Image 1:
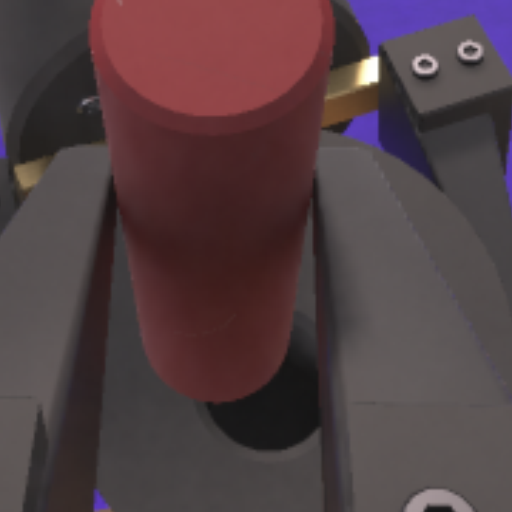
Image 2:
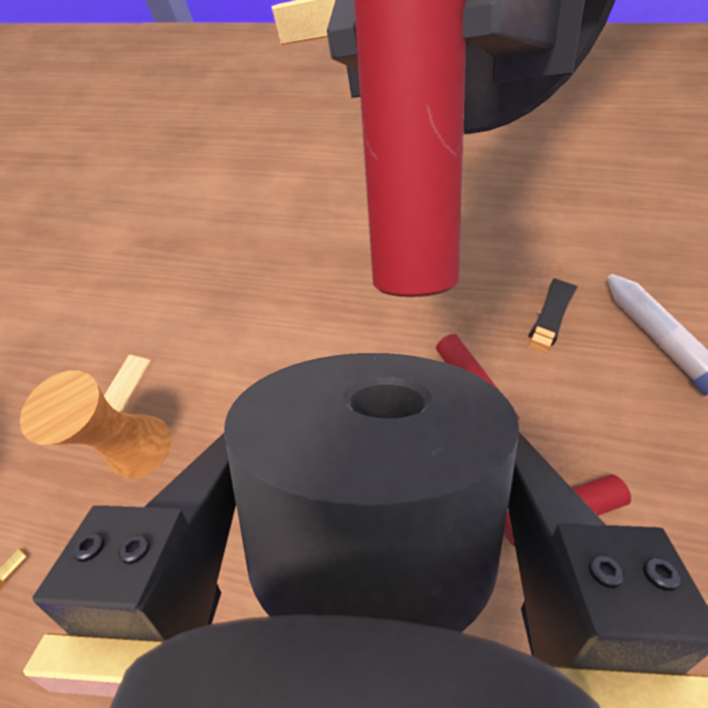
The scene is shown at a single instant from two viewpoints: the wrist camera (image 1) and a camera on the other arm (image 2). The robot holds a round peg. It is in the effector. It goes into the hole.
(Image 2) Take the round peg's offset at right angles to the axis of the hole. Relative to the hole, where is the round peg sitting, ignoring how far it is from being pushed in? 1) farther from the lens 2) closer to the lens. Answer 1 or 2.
2
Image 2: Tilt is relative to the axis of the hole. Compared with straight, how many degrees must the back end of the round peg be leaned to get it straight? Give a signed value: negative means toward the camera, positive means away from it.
+4°
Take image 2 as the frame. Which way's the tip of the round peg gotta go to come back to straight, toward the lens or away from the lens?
Toward
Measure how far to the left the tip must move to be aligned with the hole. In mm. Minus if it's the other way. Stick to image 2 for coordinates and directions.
+5.8
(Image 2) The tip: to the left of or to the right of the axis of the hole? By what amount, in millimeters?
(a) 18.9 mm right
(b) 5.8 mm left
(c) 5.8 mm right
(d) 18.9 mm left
c
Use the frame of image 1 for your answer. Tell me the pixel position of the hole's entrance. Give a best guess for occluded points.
(267, 380)
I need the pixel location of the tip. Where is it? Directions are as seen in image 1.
(215, 328)
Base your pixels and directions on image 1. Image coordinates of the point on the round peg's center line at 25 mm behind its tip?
(214, 252)
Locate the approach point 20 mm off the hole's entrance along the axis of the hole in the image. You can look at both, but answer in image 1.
(267, 349)
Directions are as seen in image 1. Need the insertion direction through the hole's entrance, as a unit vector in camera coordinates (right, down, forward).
[0.06, 0.50, 0.86]
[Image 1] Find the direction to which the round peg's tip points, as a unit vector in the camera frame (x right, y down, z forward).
[0.03, 0.57, 0.82]
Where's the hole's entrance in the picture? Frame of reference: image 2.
(387, 395)
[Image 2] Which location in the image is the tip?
(415, 285)
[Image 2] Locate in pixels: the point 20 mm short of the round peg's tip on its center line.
(413, 182)
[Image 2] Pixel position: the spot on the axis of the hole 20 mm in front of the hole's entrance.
(387, 316)
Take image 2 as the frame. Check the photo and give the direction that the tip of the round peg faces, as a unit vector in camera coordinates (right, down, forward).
[0.08, 0.89, 0.44]
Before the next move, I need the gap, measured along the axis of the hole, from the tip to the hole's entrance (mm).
27.7 mm
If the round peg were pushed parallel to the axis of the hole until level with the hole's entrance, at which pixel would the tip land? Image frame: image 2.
(411, 401)
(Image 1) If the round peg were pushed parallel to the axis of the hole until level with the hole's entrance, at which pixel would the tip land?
(222, 373)
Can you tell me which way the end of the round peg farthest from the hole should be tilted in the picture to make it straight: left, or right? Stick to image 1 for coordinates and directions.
Left
